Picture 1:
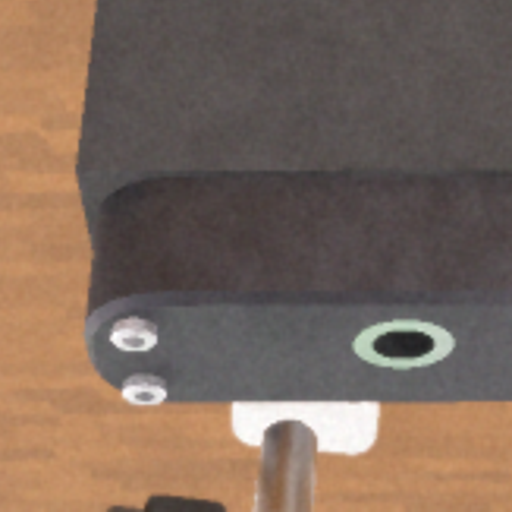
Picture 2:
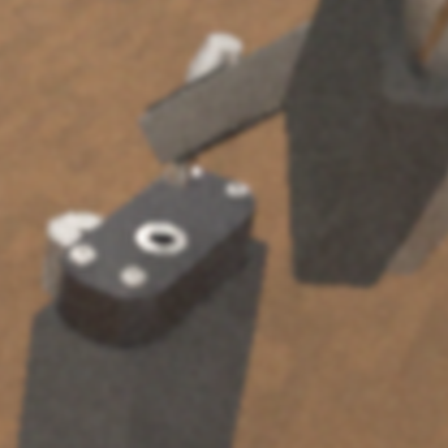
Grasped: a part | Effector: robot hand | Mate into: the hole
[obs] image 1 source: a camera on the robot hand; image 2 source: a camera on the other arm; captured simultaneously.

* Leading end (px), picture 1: (291, 430)
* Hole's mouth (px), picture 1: (403, 344)
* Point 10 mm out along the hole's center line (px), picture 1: (408, 447)
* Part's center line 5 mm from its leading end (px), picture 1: (286, 479)
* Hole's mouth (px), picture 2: (161, 238)
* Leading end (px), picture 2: (175, 182)
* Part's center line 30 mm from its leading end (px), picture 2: (219, 57)
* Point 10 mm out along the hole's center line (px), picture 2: (166, 196)
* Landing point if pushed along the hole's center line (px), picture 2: (171, 209)
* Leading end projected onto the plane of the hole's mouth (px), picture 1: (291, 363)

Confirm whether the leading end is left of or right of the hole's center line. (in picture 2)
Right

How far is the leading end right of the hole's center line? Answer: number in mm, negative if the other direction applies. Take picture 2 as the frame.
1

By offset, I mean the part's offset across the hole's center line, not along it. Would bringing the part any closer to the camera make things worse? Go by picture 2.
No

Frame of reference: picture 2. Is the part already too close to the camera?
No
